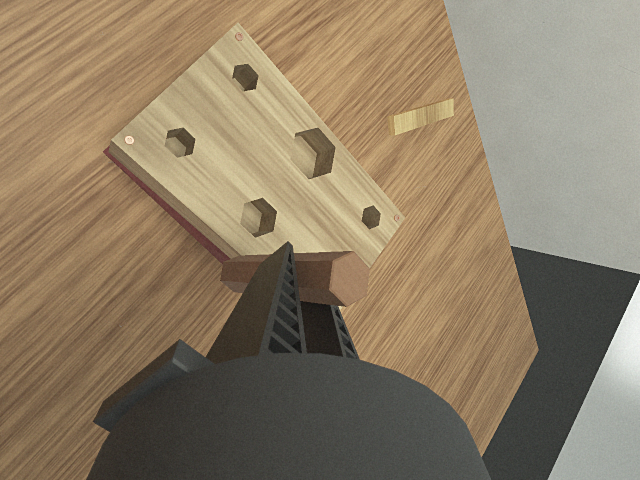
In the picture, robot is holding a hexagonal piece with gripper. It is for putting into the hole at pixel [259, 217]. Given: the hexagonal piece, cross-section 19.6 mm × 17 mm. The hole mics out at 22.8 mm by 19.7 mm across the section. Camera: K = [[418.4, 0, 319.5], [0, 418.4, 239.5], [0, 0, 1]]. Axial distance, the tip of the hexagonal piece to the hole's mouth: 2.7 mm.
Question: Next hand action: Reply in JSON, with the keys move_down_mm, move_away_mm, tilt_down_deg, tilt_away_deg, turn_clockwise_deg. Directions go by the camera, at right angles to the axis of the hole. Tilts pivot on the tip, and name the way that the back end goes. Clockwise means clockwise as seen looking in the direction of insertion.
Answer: {"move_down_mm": -31.1, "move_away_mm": 11.4, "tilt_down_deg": 4, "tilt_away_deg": -6, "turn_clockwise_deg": 0}

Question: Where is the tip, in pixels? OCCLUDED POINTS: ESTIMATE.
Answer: (236, 273)

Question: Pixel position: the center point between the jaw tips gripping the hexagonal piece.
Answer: (293, 271)

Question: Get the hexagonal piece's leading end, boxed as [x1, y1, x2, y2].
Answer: [221, 257, 250, 289]

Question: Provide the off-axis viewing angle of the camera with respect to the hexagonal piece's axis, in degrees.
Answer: 24.2°

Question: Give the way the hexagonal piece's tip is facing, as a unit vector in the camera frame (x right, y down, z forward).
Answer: [-0.58, 0.05, 0.81]

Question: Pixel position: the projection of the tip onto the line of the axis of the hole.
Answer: (260, 217)

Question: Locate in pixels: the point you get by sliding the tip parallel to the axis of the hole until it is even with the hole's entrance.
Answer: (234, 273)
